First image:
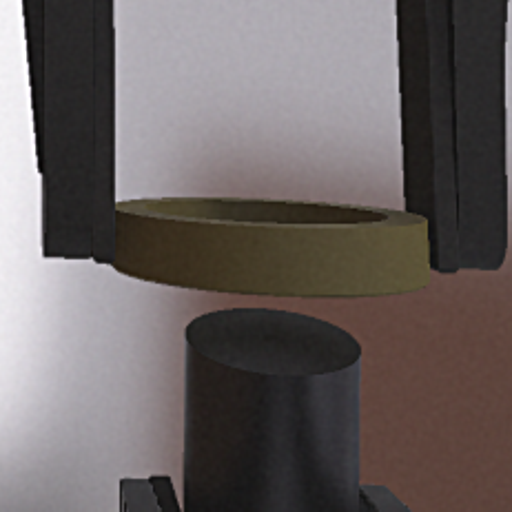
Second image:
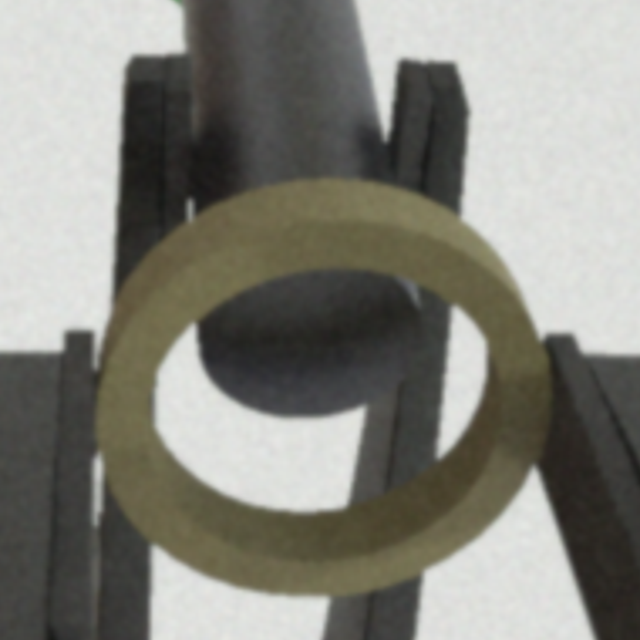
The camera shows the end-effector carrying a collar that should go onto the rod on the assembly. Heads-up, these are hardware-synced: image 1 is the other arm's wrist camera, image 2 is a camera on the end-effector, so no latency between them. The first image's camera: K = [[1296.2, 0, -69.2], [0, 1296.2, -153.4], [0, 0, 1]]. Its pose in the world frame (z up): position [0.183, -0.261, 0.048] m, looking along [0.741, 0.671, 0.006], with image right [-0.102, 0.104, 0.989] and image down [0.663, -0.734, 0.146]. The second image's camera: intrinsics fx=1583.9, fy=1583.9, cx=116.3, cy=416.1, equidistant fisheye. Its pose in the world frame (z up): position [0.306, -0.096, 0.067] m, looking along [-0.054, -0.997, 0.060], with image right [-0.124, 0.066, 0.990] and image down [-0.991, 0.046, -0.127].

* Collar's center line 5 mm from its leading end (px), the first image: [264, 220]
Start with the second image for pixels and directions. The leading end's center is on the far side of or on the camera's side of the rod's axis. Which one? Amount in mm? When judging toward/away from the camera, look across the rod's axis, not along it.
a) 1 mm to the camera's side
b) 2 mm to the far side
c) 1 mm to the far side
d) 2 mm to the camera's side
d
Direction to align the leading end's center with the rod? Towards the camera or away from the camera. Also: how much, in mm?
Away, 2 mm
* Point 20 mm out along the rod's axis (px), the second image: [334, 559]
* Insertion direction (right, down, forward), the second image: [0.01, -0.72, 0.69]
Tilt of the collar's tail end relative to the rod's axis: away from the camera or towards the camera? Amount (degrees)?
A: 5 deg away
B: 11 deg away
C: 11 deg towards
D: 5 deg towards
C
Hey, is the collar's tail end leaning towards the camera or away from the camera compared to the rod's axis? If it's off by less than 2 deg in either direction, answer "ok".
Towards
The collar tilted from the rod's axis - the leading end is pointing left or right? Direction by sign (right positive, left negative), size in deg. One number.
-2
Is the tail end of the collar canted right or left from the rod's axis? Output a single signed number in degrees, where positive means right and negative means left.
2
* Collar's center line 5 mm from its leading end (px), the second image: [325, 417]
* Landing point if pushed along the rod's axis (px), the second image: [310, 318]
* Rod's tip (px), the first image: [271, 339]
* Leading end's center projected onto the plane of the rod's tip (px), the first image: [264, 330]
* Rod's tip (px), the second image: [310, 341]
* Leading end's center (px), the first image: [265, 272]
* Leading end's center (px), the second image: [317, 375]
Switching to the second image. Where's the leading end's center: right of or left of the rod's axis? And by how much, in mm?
0 mm
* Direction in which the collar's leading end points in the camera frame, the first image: [-0.02, 0.98, -0.18]
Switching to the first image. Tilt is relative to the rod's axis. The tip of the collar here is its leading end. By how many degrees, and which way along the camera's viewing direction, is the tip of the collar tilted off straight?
11° toward the camera
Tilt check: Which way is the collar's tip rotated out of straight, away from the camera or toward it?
The tip is rotated 11° toward the camera.
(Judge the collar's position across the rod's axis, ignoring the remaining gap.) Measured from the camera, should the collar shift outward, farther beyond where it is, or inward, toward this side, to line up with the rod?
Inward
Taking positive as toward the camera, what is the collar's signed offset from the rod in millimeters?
-2 mm
